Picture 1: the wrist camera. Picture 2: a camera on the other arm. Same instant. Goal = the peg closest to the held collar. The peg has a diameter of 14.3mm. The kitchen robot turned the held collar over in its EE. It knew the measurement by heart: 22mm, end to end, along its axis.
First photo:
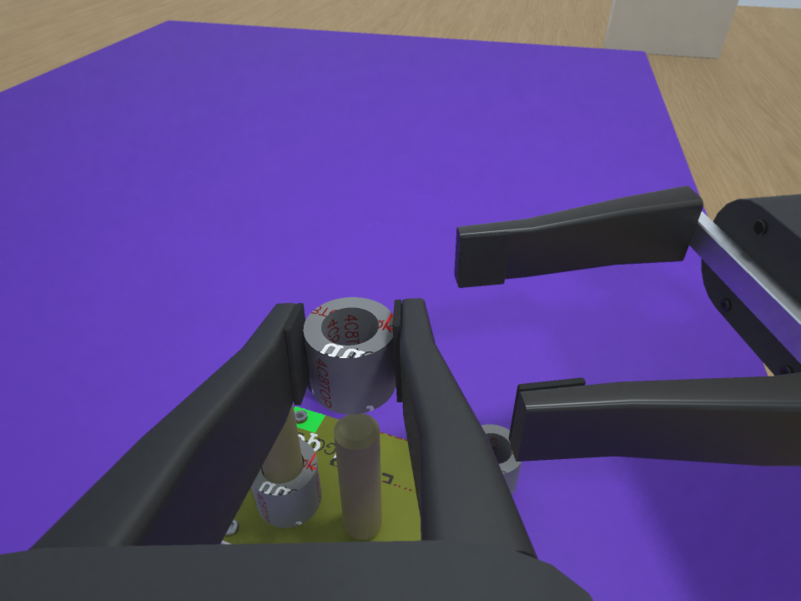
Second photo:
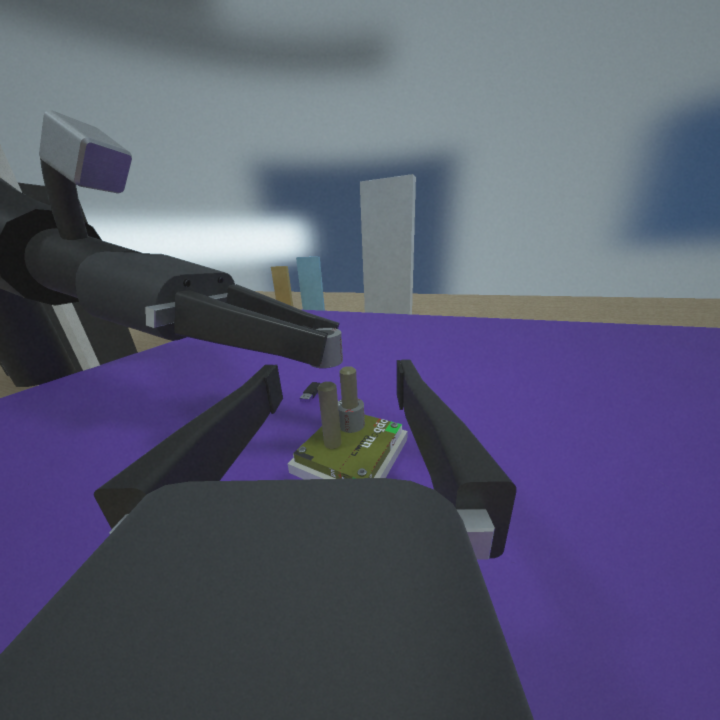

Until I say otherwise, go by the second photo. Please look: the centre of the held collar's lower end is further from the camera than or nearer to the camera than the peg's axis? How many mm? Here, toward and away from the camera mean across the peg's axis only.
0 mm
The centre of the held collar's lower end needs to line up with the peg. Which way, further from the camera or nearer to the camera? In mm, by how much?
0 mm
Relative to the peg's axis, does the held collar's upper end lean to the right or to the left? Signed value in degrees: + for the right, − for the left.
1
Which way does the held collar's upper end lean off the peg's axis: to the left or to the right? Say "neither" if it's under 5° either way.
neither
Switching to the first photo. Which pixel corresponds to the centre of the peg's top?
x=356, y=426
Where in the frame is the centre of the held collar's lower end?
x=354, y=382
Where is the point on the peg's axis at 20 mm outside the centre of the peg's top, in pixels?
x=353, y=382
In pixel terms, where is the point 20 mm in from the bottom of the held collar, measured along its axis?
x=350, y=330
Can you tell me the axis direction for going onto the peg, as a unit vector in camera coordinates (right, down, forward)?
[0.00, 0.78, 0.62]
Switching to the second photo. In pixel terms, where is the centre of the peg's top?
x=326, y=384
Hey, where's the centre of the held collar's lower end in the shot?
x=326, y=361
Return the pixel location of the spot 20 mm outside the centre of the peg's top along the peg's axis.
x=324, y=359
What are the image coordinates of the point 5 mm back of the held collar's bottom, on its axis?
x=325, y=355
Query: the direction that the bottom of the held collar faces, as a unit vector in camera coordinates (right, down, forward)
[0.04, 0.92, 0.38]
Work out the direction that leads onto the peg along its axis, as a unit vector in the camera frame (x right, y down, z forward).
[0.05, 0.92, 0.38]
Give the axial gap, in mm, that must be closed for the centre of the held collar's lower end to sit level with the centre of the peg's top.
19 mm
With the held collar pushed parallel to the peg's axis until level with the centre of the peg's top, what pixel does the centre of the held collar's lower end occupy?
x=328, y=384
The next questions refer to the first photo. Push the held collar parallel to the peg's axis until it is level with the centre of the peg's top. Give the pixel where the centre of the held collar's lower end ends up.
x=356, y=423
